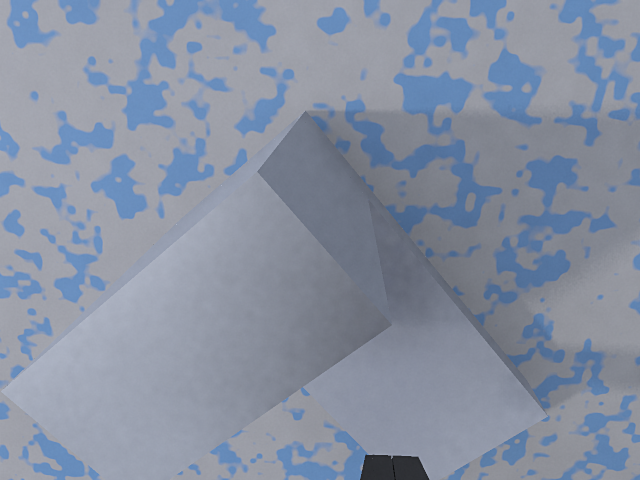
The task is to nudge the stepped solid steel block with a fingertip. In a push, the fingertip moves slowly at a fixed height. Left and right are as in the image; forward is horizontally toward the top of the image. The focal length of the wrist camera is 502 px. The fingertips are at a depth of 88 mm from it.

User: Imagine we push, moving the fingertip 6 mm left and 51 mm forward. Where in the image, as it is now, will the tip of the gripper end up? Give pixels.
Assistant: (364, 188)

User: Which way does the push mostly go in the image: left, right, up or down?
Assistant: up

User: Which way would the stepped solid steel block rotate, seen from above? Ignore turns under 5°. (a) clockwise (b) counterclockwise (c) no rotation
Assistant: b

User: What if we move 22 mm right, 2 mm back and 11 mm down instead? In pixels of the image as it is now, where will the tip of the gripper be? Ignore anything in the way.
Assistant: (497, 443)

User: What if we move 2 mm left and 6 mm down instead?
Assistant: (377, 451)
